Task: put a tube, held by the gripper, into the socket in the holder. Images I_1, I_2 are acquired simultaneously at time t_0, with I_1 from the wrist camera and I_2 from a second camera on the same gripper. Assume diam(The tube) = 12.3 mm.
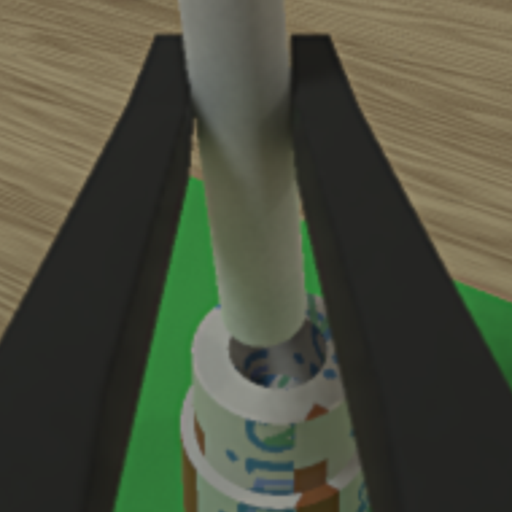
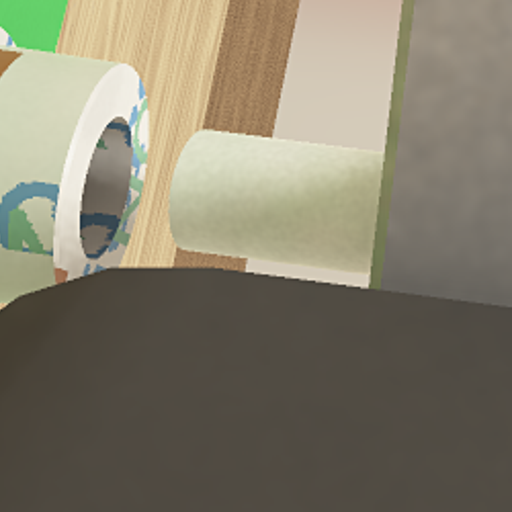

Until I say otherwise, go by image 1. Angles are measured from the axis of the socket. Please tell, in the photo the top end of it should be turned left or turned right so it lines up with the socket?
right
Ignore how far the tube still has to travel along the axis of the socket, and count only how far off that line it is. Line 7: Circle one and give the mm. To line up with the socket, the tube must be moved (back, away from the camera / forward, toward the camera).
Back, away from the camera, 2.2 mm
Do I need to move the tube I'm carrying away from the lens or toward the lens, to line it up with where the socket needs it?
I need to move it away from the lens.
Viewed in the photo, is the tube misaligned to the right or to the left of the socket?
Left
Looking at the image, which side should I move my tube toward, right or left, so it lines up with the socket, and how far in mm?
Right, 2.1 mm
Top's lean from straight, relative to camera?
9° toward the camera.
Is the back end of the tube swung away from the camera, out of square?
No
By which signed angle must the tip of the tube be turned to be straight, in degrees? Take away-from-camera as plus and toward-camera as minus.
-9°
